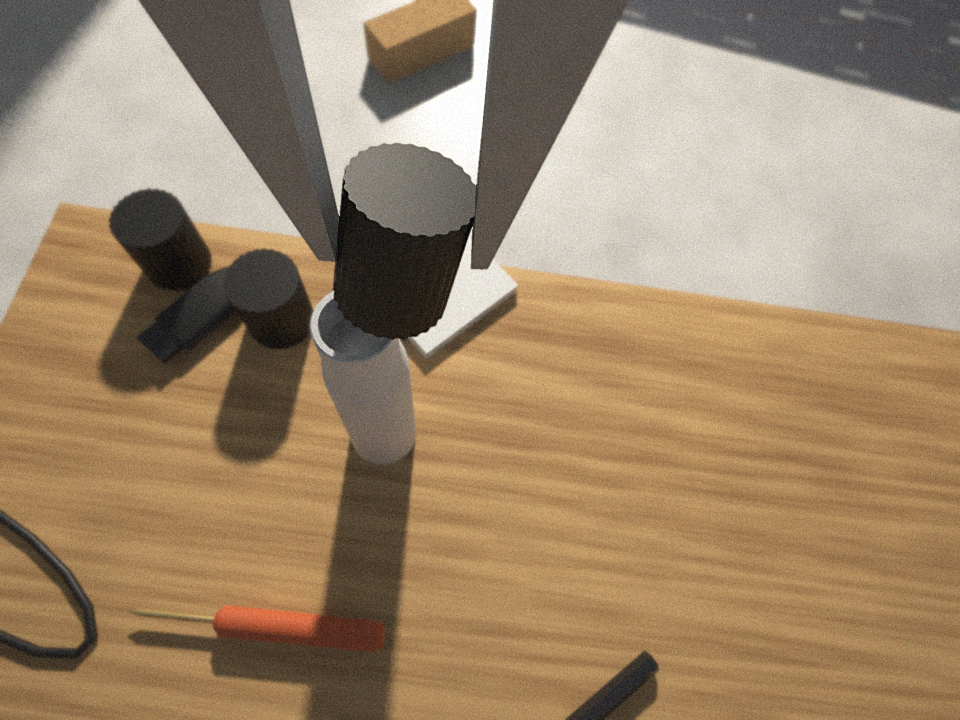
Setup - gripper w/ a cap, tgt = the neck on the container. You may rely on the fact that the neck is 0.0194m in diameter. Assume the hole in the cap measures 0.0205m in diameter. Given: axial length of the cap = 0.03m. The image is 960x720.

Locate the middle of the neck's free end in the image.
(353, 322)

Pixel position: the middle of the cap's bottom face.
(390, 294)

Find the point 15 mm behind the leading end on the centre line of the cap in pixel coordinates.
(400, 245)

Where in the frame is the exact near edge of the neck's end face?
(360, 361)

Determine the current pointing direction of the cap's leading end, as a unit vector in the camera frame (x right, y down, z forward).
[-0.25, 0.56, 0.79]

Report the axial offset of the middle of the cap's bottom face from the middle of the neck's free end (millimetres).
7.3 mm

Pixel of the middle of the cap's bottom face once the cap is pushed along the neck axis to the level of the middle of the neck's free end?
(392, 309)

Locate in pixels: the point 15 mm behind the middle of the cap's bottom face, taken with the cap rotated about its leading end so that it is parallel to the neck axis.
(385, 256)

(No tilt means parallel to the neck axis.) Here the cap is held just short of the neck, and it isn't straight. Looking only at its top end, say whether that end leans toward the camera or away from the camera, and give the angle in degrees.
Away from the camera, 9°

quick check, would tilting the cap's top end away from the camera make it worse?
yes

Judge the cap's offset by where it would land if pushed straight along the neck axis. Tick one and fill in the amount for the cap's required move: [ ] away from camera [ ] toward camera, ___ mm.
Toward camera, 1.5 mm

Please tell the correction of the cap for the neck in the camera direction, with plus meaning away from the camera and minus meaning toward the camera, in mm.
-1.5 mm

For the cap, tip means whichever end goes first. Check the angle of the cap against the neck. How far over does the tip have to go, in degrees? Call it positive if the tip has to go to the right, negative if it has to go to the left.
+13°

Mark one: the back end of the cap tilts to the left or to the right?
right

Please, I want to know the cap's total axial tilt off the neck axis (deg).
16 deg
